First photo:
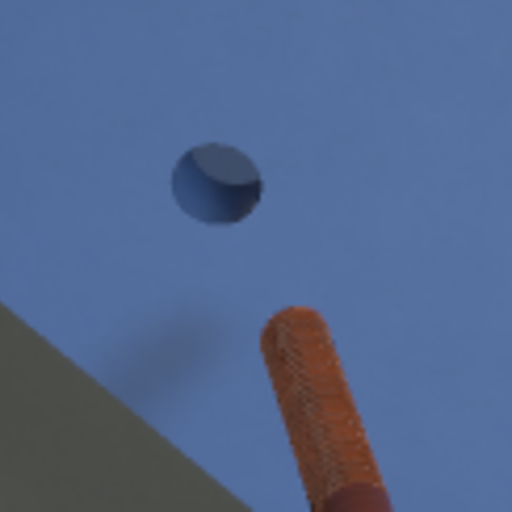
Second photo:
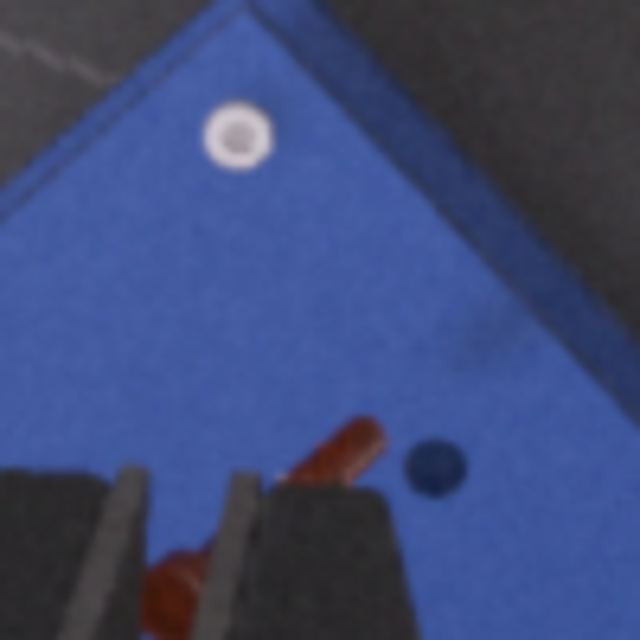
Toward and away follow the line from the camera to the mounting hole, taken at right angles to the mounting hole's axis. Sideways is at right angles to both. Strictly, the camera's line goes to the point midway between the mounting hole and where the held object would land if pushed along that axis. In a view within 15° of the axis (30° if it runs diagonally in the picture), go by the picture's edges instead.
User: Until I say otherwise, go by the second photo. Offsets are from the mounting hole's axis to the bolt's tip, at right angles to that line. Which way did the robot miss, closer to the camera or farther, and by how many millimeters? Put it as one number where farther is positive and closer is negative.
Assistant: -4.1 mm
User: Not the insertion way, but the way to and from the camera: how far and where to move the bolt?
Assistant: 4.1 mm farther from the camera
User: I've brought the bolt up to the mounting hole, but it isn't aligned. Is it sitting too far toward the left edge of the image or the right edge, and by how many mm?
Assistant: The left edge, 4.4 mm
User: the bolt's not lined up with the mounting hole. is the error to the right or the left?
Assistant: to the left
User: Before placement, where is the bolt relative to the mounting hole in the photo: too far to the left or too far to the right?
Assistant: It's too far to the left.
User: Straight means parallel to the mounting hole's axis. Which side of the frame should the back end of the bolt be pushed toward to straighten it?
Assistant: Right
